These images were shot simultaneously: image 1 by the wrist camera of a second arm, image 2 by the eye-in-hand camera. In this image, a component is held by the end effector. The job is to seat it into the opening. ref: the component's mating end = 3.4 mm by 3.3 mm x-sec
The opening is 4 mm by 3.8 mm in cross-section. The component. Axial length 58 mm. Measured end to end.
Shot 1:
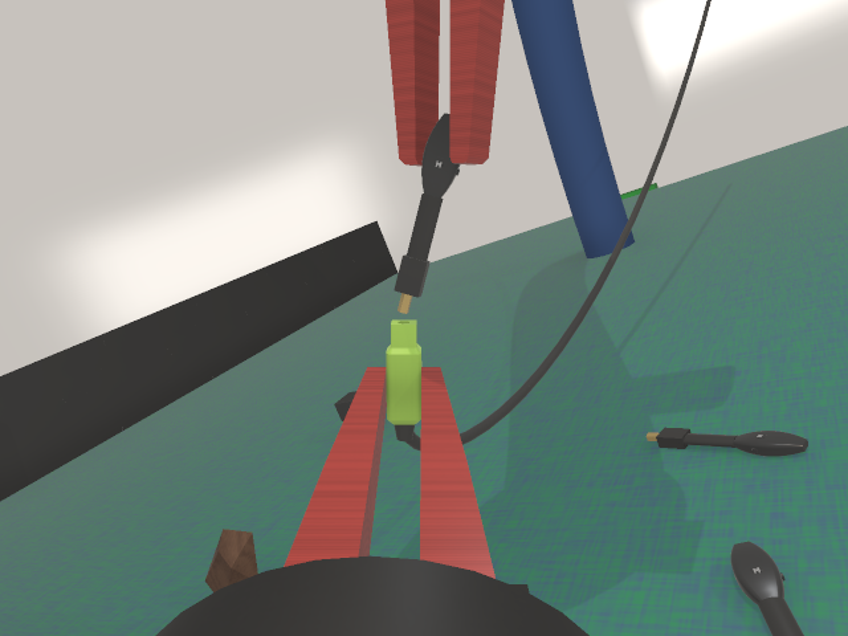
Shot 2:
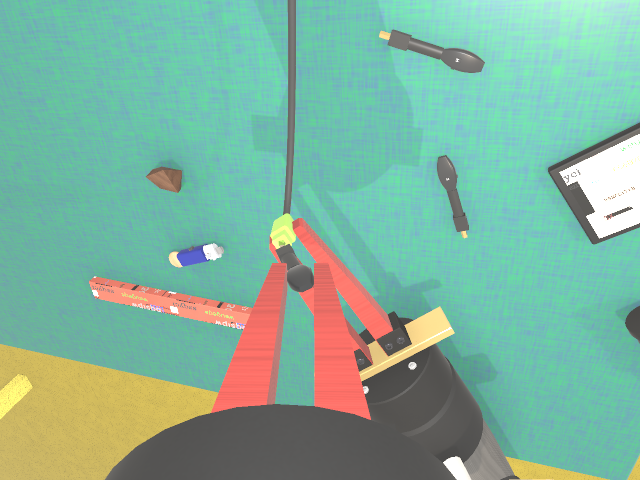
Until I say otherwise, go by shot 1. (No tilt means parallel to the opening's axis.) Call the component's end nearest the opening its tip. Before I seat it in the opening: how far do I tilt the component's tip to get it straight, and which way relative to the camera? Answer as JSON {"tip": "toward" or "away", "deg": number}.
{"tip": "toward", "deg": 2.0}
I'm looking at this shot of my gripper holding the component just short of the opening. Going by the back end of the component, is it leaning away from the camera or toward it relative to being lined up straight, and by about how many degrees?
Toward the camera, 2.0°
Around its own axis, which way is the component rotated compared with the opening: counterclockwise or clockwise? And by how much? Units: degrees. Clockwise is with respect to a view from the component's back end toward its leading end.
Hard to tell from this view: somewhere between 35.0 degrees clockwise and 1.0 degrees counterclockwise. A closer look or another angle would help.
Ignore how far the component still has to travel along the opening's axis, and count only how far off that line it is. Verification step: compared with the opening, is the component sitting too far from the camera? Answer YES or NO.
NO
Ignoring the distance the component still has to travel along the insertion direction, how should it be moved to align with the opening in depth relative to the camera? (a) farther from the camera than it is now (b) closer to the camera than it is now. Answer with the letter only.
a
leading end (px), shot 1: (402, 312)
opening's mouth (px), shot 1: (403, 322)
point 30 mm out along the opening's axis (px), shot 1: (403, 222)
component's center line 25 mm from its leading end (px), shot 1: (423, 231)
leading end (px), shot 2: (282, 247)
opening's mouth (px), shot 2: (281, 243)
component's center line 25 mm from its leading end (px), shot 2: (290, 262)
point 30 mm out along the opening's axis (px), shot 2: (277, 268)
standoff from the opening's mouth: 3.3 mm
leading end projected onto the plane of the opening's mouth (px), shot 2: (282, 245)
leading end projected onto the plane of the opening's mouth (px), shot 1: (403, 323)
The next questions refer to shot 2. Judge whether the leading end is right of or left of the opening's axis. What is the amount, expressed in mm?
0.5 mm right
